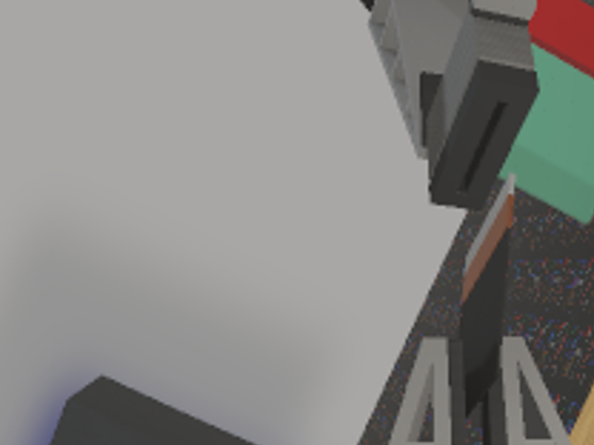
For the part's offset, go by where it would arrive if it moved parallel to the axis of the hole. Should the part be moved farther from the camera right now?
Yes
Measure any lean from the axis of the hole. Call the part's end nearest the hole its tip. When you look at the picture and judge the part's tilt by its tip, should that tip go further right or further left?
The tip should go further left.
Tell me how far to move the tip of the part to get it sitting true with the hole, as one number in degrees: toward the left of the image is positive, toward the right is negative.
8°
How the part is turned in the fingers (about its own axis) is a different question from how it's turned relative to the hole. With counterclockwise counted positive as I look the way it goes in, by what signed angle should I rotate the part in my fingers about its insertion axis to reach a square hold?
13°
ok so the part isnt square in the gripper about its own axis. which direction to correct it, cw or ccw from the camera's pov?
ccw
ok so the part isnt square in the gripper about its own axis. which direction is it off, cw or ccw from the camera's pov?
cw
